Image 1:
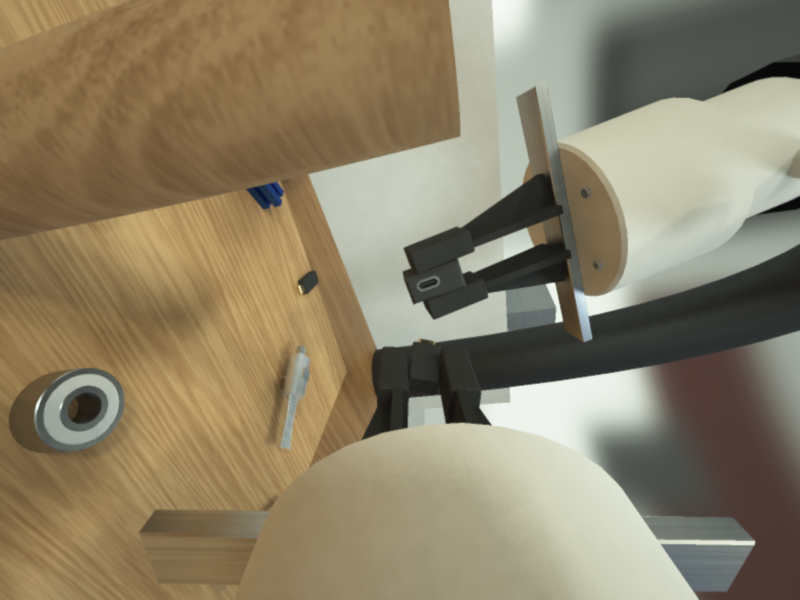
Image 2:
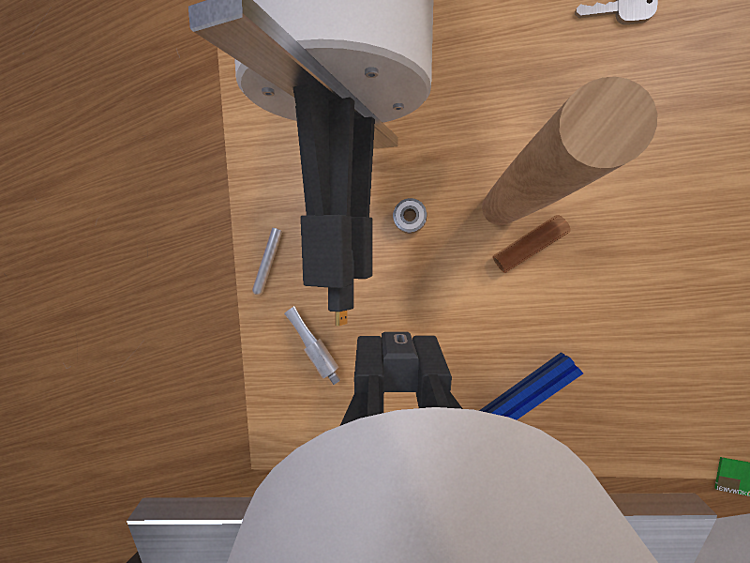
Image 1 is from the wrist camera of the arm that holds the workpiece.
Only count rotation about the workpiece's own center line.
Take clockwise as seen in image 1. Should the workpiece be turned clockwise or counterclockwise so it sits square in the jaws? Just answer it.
counterclockwise
